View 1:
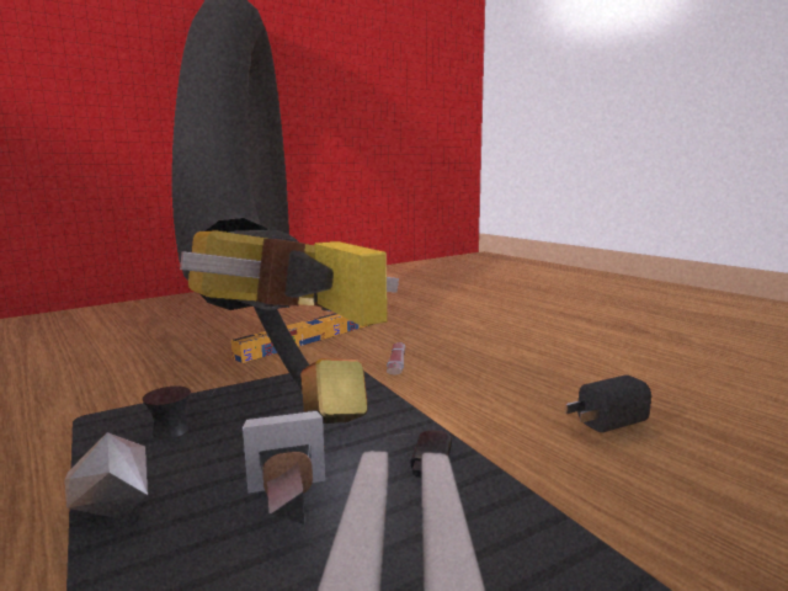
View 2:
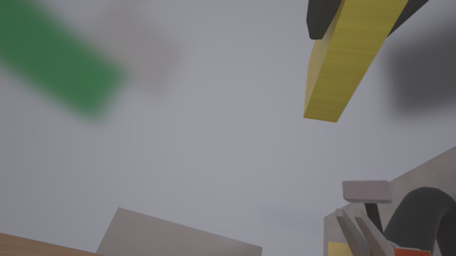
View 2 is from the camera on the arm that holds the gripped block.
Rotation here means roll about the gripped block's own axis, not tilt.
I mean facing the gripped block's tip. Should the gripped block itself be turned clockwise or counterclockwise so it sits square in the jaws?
clockwise

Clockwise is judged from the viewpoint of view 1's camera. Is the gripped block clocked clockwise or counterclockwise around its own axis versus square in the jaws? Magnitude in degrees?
counterclockwise, 13°

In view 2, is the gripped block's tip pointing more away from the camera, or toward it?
away

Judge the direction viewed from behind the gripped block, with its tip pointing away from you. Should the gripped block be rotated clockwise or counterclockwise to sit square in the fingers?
counterclockwise

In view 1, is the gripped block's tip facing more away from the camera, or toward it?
toward

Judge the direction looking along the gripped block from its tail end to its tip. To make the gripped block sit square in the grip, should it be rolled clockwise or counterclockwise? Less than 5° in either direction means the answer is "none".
counterclockwise
